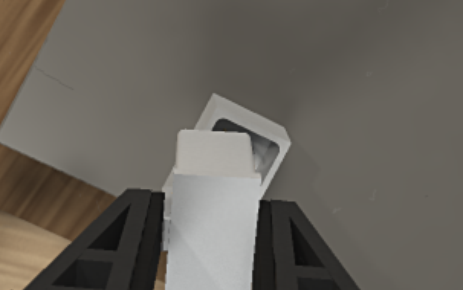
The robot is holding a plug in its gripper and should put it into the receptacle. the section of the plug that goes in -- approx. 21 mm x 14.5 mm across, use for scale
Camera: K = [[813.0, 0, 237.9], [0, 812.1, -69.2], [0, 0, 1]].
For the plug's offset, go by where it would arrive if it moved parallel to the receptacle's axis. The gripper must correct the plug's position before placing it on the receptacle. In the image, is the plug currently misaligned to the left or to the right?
To the left
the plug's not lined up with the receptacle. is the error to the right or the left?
to the left
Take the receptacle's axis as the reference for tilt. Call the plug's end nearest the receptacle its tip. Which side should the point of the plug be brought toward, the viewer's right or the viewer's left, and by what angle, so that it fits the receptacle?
The viewer's left, 3°
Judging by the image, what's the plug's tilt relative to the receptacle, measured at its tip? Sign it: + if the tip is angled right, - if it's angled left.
3°
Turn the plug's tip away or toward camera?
away
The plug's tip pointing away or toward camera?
toward
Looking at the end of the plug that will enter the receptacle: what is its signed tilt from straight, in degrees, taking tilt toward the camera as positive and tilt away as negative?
2°
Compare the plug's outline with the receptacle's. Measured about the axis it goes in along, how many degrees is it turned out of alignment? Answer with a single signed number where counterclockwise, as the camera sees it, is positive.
+24 degrees
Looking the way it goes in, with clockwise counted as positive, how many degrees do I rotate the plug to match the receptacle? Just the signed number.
+24
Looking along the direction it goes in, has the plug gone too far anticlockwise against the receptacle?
Yes
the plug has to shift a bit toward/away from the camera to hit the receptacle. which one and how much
away, 3 mm
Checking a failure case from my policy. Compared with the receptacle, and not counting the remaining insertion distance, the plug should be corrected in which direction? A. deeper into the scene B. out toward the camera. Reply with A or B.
A
